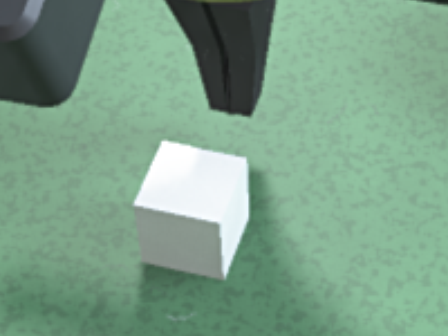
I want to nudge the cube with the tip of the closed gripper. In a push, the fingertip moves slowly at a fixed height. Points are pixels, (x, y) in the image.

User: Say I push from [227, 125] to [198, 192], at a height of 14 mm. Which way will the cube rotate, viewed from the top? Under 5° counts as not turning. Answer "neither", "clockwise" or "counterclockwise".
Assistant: neither
